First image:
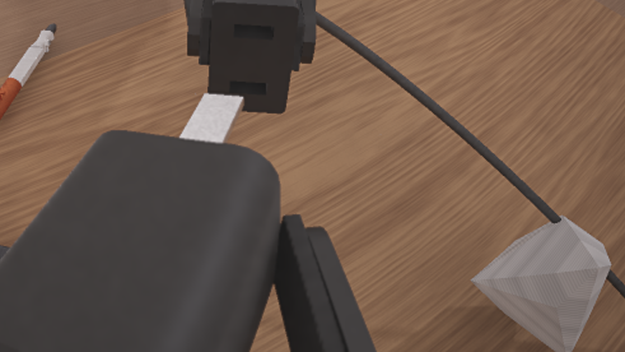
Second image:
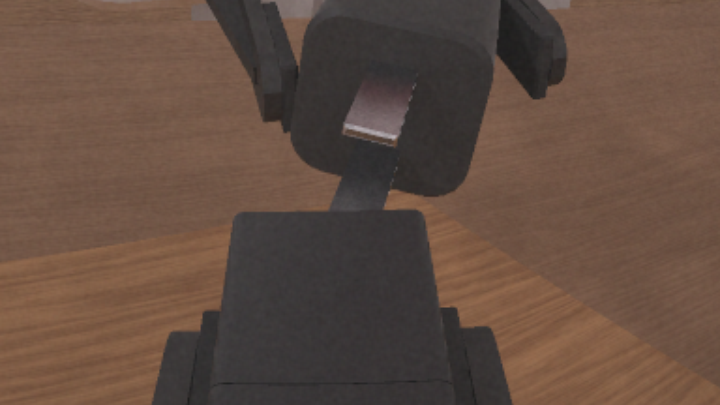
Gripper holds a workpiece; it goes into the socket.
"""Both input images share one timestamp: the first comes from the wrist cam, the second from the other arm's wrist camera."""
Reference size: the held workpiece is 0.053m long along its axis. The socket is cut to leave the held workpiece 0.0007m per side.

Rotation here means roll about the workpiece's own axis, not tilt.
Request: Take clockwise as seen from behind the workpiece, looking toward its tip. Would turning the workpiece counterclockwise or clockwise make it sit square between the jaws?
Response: Clockwise

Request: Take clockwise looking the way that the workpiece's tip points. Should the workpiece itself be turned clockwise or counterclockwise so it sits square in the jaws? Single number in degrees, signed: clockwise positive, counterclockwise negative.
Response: 10

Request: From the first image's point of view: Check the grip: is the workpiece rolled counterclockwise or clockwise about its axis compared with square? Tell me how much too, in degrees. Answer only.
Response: Counterclockwise, 10 deg

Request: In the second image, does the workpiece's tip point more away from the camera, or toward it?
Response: Toward
